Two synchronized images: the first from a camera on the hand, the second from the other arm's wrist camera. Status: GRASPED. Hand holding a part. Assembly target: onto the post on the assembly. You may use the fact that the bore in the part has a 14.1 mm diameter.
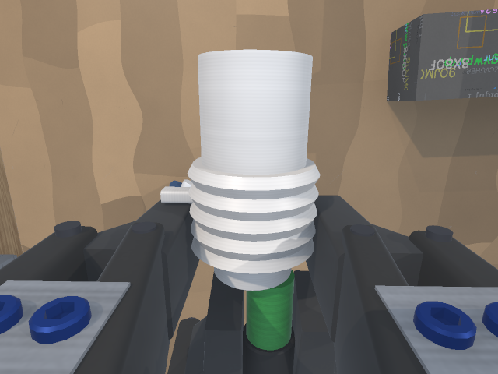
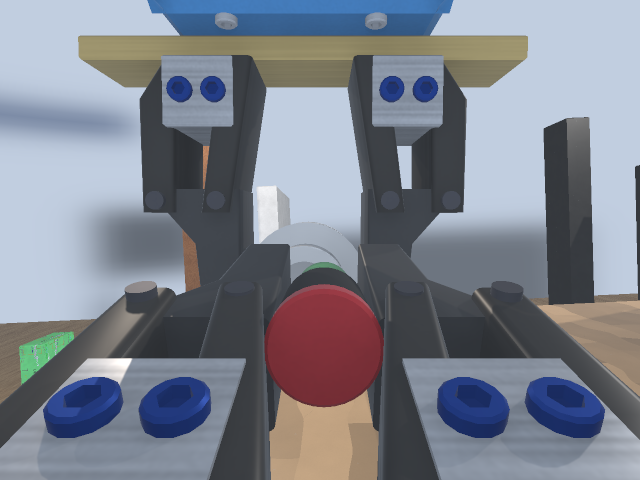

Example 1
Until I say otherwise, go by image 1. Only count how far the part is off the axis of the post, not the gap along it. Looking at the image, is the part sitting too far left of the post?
Yes
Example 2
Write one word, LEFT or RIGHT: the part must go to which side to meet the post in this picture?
RIGHT
